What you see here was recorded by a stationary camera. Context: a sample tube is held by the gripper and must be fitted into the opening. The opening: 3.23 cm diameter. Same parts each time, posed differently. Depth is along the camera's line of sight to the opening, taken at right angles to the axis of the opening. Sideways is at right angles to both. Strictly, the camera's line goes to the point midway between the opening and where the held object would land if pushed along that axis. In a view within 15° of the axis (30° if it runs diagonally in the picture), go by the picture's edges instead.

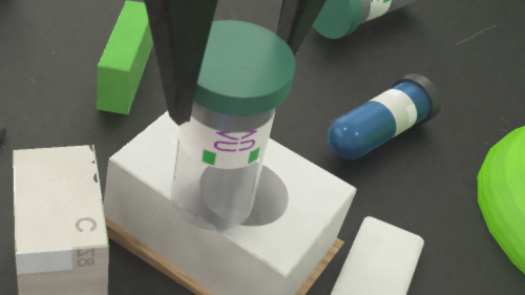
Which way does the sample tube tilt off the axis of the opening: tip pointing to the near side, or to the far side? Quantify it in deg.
3 deg to the far side
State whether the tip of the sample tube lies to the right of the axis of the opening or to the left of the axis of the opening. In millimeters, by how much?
10 mm left

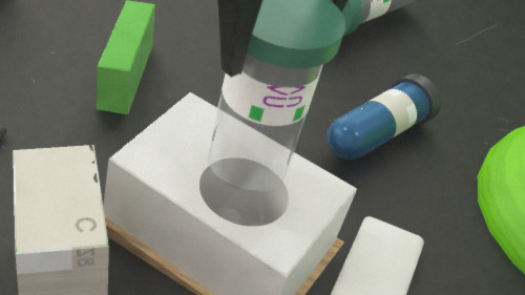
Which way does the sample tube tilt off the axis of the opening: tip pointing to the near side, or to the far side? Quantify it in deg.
0 deg
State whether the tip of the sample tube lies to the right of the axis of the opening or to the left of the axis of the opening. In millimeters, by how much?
2 mm left

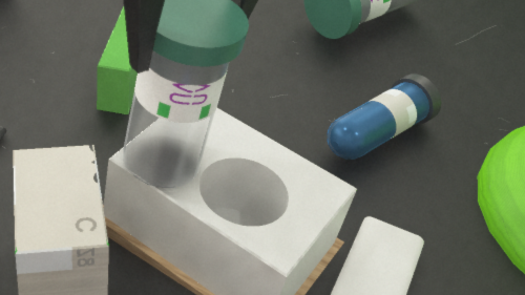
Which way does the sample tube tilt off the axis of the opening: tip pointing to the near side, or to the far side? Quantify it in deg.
2 deg to the near side
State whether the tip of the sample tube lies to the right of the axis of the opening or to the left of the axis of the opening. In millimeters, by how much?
31 mm left

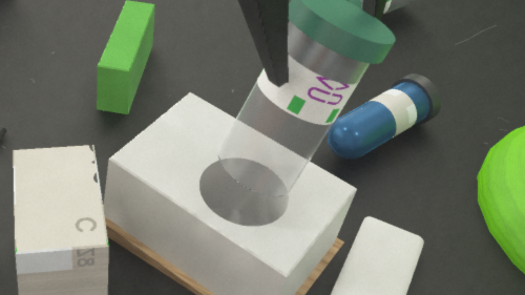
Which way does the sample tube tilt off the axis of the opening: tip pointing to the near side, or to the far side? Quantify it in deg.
17 deg to the near side
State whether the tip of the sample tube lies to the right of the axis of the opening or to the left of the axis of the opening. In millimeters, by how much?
1 mm right

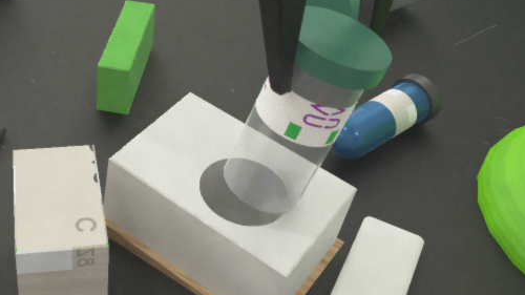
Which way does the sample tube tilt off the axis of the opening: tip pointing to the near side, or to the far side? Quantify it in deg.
8 deg to the near side
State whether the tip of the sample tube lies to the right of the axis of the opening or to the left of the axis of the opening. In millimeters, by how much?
5 mm right

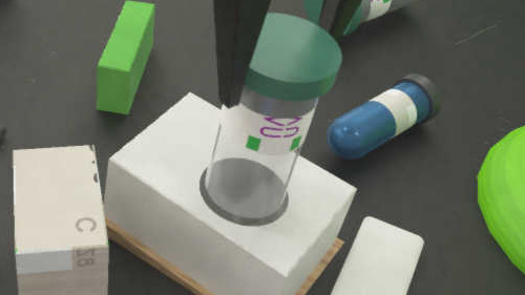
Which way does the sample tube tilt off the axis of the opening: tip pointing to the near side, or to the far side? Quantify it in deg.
0 deg
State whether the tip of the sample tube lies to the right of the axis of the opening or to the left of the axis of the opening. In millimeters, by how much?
0 mm

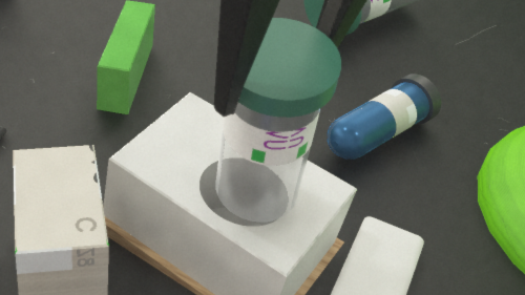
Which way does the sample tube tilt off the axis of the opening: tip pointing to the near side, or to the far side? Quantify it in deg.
7 deg to the far side
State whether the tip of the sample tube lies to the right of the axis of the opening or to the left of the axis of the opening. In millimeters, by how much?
4 mm right

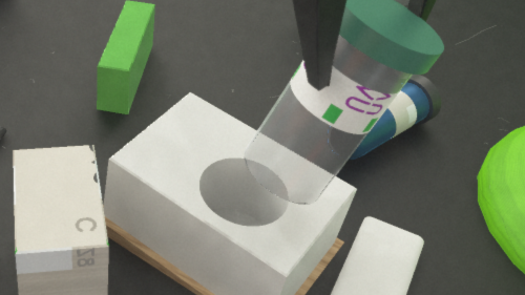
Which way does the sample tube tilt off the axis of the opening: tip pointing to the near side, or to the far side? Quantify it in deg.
12 deg to the near side
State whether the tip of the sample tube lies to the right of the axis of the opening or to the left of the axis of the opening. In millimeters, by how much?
10 mm right
